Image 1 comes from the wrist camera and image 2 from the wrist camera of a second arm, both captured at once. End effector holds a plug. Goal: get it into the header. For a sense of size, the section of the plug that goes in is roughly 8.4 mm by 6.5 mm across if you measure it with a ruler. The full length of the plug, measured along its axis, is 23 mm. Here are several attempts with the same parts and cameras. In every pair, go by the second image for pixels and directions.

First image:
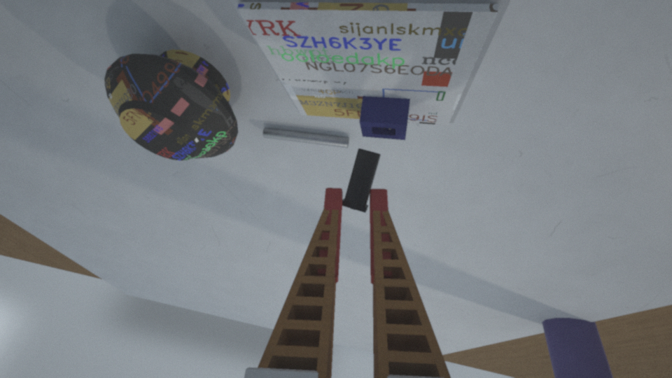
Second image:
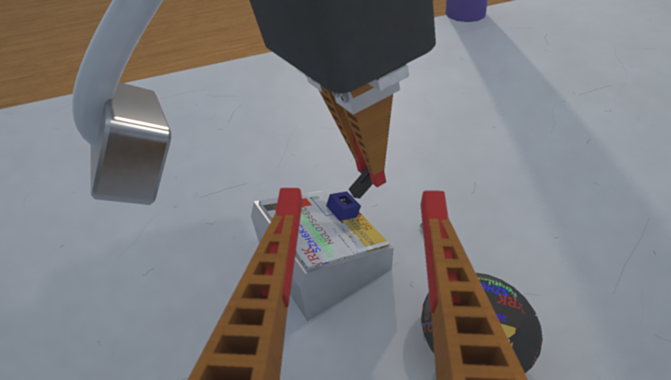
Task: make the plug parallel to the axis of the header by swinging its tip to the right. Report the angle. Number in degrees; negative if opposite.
19

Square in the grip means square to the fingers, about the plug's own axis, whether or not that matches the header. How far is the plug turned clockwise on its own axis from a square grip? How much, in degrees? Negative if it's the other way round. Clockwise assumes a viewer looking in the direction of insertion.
-8

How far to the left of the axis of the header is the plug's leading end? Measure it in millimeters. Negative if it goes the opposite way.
-4

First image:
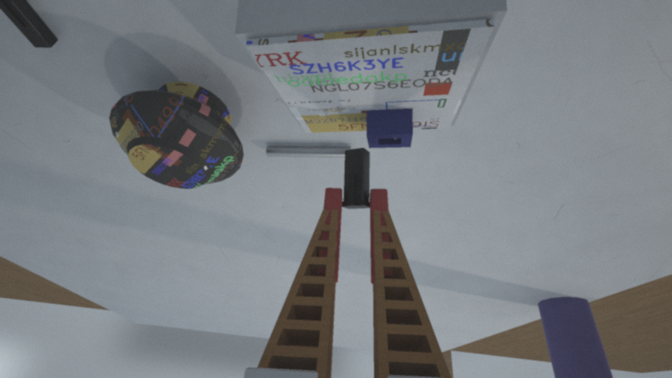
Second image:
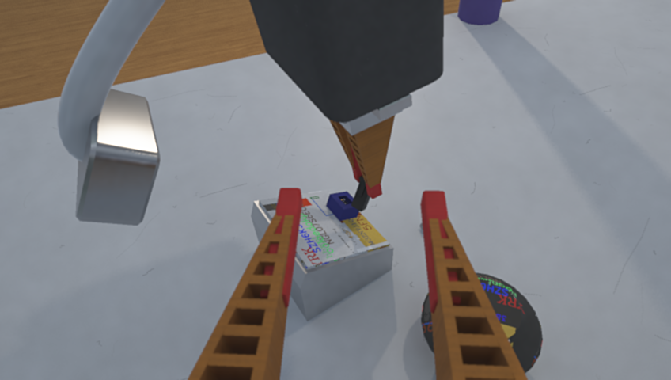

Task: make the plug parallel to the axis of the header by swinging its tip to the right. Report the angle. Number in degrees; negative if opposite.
0

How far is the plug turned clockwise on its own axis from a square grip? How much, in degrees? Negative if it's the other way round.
-25

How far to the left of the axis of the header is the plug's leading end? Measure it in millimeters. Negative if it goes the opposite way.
-10

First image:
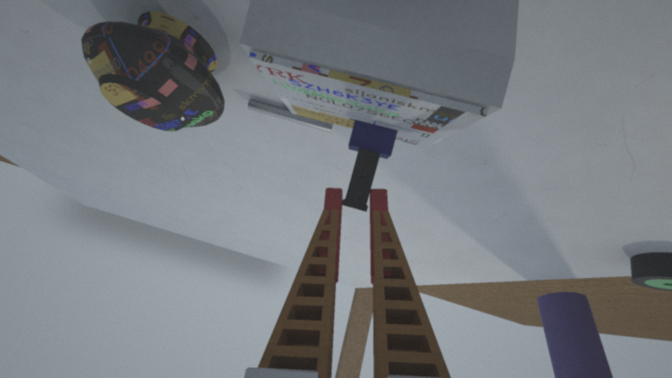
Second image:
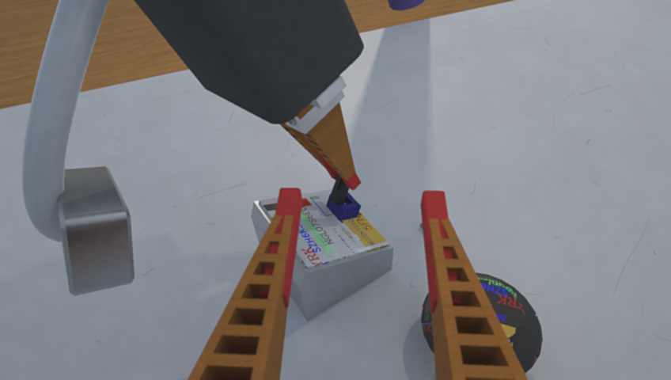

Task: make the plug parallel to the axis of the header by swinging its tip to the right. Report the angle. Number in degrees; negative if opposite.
2

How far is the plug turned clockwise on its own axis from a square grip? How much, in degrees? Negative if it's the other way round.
-2

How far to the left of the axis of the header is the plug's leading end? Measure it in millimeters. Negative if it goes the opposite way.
6
